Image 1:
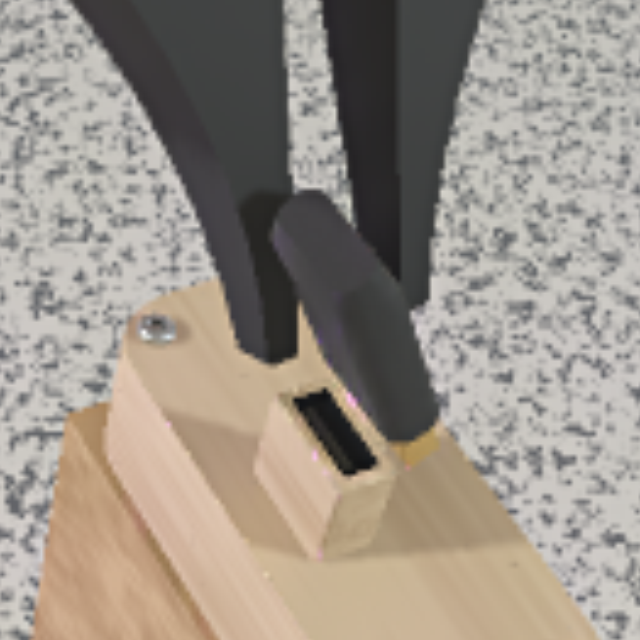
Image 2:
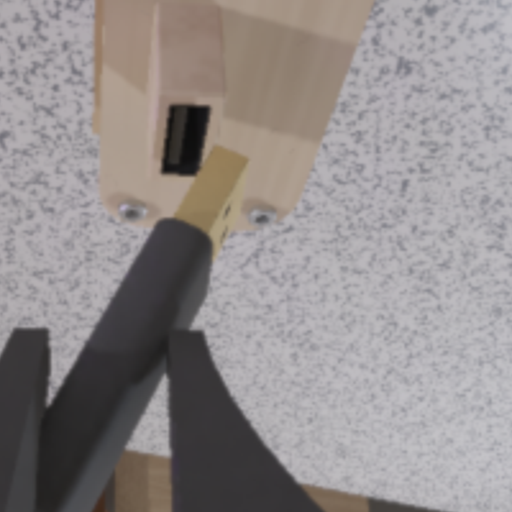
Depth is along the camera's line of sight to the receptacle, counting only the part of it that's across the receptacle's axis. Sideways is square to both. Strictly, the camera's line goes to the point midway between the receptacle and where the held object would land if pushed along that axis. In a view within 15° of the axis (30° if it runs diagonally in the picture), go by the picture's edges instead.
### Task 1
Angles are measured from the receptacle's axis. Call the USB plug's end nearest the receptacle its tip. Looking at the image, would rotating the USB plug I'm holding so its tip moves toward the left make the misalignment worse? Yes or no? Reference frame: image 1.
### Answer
No
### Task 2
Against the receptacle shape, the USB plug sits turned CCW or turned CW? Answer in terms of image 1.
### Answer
CCW
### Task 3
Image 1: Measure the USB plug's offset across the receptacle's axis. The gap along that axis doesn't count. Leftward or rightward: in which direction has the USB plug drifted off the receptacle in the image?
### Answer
Rightward
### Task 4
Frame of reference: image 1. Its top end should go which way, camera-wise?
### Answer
Away from the camera.
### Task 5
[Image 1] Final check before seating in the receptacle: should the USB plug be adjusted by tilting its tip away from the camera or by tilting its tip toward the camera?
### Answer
It should be adjusted by tilting its tip 23.9° toward the camera.
